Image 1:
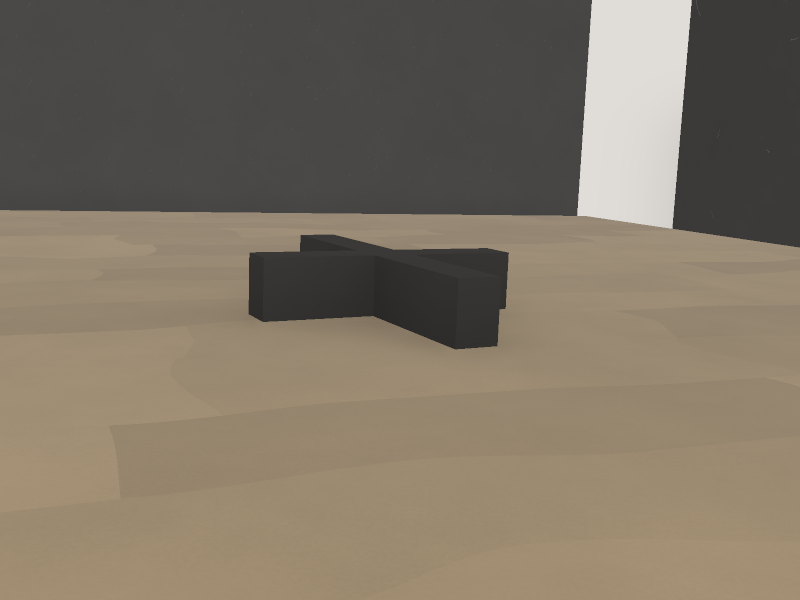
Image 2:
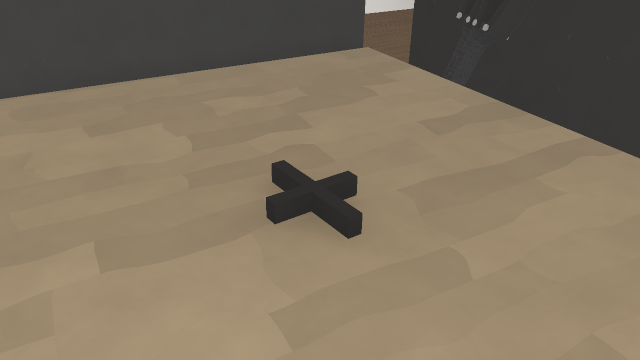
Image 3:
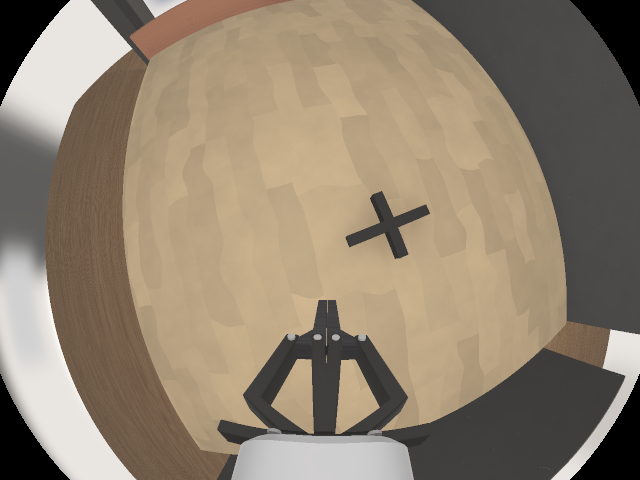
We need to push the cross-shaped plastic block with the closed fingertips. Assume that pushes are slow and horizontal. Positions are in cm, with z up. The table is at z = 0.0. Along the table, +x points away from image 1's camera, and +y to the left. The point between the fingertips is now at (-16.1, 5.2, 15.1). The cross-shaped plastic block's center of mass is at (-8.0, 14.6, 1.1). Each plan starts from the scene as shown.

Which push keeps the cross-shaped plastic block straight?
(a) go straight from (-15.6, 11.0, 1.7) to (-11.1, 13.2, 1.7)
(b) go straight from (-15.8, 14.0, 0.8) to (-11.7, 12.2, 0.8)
(a)
